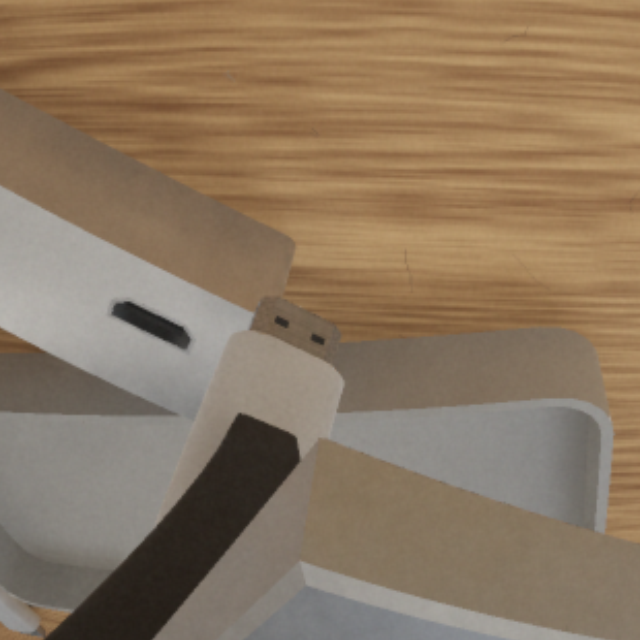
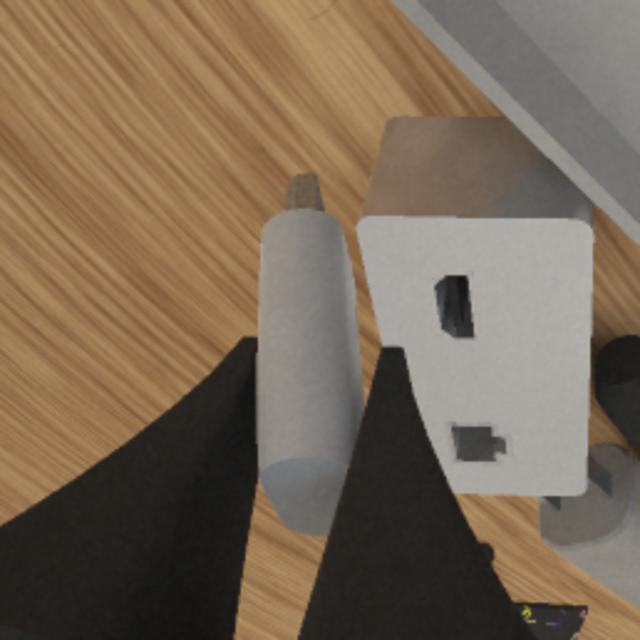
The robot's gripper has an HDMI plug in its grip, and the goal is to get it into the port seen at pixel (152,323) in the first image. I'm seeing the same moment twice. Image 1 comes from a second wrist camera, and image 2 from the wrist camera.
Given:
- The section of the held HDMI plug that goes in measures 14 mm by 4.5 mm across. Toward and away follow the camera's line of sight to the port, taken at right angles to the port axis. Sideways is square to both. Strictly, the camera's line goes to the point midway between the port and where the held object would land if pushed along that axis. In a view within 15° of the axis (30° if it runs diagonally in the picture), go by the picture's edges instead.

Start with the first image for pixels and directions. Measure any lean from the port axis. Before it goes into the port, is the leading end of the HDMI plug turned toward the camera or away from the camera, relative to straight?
toward
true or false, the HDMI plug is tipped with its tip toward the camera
true
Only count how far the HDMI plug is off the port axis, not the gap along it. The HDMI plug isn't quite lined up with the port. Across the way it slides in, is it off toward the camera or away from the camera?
toward
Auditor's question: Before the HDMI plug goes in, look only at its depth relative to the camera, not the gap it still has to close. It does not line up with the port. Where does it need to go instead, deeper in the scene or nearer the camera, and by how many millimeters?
Deeper in the scene, 16 mm
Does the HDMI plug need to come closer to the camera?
No.
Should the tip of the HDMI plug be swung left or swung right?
It should be swung left.
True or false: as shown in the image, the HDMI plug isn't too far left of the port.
True
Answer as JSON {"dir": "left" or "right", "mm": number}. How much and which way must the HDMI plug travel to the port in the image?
{"dir": "left", "mm": 23}
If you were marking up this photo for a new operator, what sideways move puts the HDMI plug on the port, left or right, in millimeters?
Left, 23 mm
